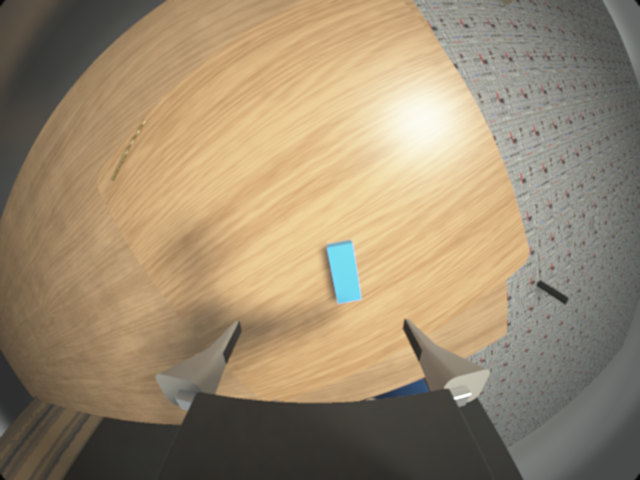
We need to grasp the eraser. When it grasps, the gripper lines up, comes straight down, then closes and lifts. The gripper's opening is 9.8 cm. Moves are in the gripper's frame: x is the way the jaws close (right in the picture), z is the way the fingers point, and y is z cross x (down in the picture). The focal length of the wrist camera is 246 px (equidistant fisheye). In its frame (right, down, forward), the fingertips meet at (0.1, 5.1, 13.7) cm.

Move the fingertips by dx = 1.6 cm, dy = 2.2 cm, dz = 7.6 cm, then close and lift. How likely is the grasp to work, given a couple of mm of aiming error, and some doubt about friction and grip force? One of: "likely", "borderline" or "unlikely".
borderline
